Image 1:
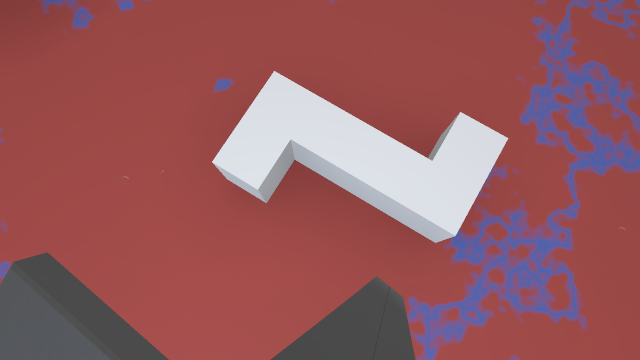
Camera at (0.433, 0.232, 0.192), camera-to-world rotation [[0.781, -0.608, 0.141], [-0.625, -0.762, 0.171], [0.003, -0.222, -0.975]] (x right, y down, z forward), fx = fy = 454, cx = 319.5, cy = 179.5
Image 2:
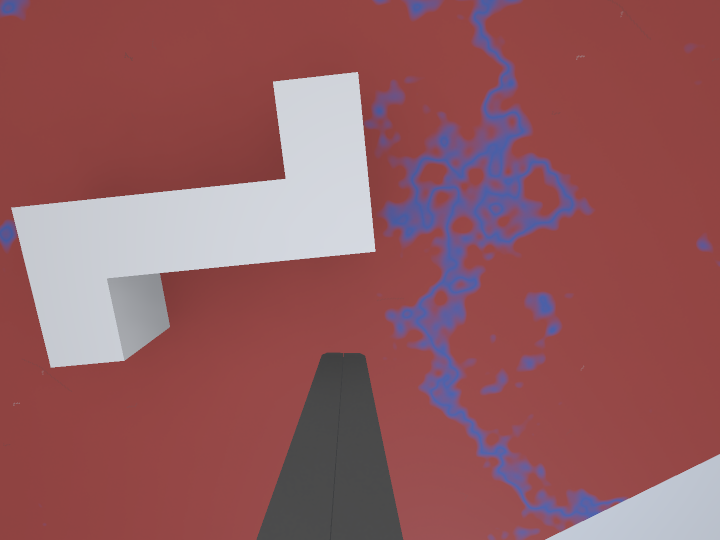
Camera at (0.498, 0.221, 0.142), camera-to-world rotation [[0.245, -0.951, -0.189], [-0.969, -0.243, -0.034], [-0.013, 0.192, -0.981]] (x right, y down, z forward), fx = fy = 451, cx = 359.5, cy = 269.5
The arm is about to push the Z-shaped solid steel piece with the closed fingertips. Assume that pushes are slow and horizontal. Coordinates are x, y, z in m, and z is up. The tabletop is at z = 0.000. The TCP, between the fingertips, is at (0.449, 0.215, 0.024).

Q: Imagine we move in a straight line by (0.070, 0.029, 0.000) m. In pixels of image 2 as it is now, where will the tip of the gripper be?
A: (297, 71)

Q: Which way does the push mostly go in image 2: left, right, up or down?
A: up

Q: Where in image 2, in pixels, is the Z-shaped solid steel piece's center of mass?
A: (213, 224)

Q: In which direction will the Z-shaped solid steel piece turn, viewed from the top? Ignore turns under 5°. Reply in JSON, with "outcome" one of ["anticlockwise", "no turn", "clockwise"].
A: {"outcome": "anticlockwise"}

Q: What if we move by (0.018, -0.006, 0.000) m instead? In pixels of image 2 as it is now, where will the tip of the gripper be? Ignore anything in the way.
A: (380, 303)

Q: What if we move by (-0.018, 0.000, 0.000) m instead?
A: (327, 416)

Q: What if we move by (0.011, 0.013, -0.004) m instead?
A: (309, 306)

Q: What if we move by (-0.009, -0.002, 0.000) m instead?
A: (341, 391)

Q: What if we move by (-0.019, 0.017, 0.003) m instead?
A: (268, 410)
